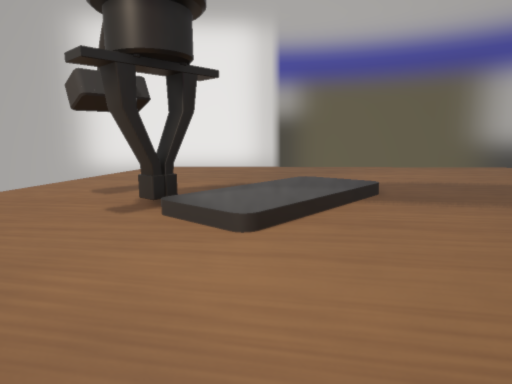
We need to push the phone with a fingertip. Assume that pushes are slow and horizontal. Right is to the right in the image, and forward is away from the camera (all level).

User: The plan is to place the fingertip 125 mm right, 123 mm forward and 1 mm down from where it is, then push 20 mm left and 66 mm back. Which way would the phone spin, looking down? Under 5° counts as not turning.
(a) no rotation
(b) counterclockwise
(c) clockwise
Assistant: a
